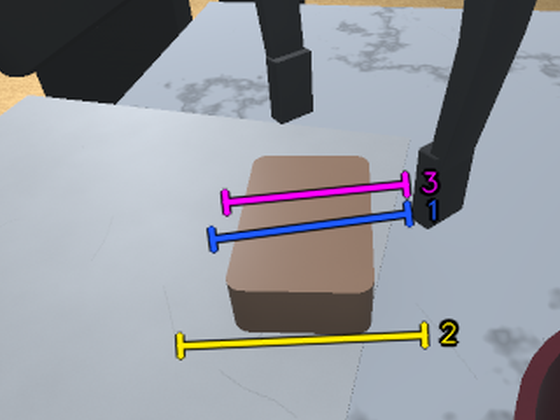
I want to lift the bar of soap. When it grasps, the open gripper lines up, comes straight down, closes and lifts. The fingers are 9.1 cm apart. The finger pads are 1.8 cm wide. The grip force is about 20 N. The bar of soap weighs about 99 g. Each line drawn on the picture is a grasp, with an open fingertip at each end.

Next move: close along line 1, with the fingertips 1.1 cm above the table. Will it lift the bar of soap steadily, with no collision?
Yes
